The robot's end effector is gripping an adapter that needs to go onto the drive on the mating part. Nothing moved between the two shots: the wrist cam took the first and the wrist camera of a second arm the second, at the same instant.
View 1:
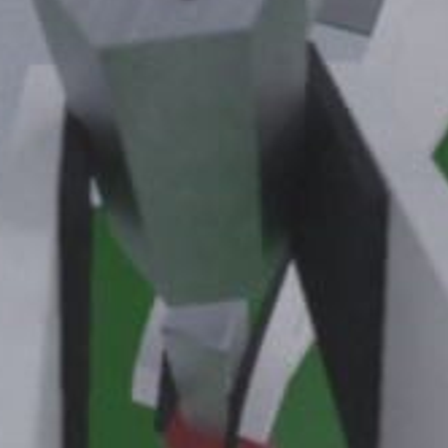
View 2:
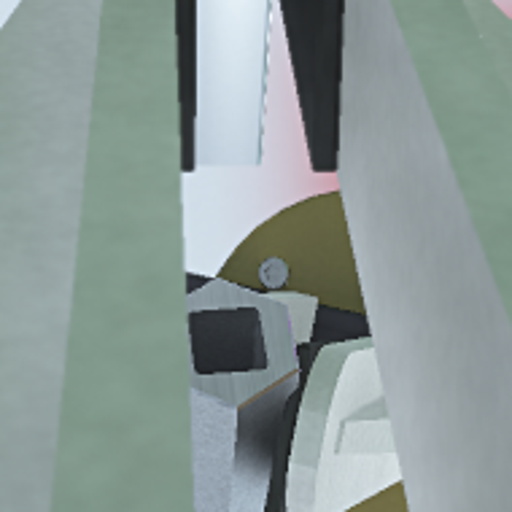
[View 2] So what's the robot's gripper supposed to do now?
Twist the adapter 6 deg anticlockwise, as seen from its back end. Move the adapter 1.4 mm to the left and 0.5 mm nearer to the camera. Then guide it straight on.
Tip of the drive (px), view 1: [202, 307]
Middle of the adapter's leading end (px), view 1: [206, 224]
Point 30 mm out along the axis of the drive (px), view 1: [188, 206]
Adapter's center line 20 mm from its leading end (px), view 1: [192, 130]
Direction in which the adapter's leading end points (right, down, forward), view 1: [0.13, 0.35, 0.93]
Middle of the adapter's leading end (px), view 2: [227, 340]
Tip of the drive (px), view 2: [220, 139]
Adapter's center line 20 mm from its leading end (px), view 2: [218, 457]
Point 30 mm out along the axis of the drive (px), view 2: [211, 355]
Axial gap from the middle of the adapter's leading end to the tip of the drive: 28.2 mm
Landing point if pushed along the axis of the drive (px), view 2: [237, 135]
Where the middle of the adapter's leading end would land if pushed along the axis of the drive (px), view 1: [216, 316]
